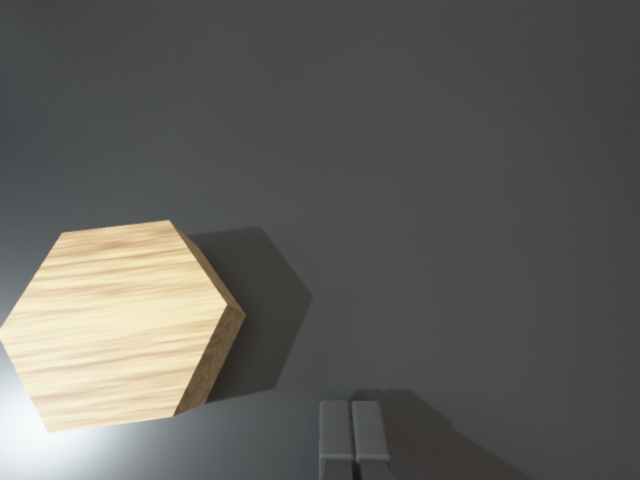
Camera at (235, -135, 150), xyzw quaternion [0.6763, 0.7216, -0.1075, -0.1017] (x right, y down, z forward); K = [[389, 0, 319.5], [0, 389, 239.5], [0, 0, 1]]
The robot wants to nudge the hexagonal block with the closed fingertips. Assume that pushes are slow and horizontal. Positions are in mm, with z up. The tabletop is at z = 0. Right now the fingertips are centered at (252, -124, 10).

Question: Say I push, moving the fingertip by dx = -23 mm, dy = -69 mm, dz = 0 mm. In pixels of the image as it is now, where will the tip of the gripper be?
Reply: (156, 331)

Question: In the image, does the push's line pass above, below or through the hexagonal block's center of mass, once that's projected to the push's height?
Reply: Through it

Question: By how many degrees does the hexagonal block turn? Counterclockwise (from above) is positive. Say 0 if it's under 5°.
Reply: 0

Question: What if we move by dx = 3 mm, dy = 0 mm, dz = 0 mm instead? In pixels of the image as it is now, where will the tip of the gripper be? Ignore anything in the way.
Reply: (350, 425)

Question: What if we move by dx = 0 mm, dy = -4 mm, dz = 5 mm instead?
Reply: (337, 418)
